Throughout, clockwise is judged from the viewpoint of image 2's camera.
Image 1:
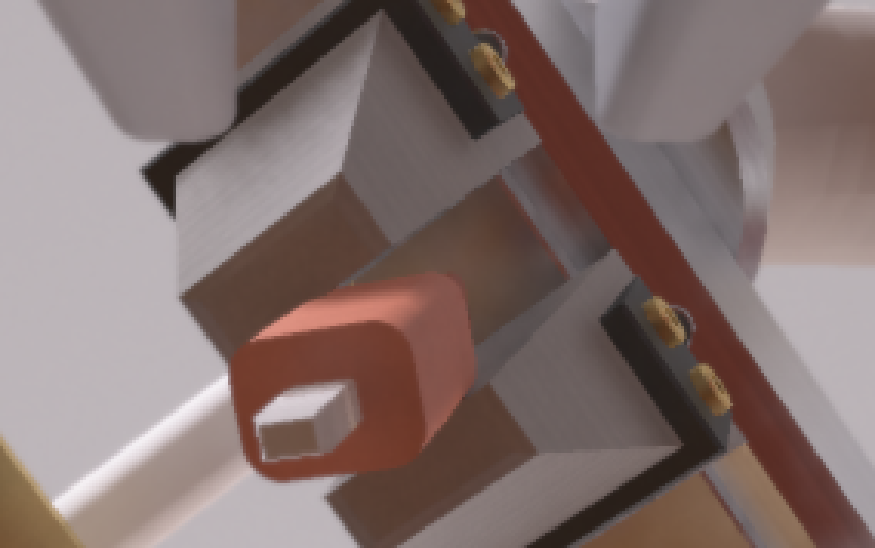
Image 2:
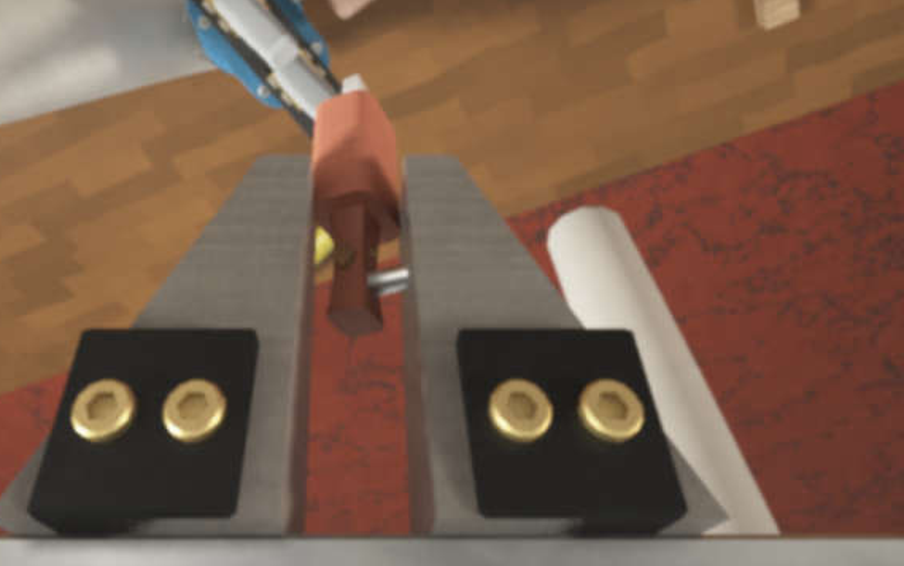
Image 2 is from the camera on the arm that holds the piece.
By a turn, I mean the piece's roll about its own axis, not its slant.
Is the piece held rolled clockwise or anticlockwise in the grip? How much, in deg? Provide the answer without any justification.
26° anticlockwise
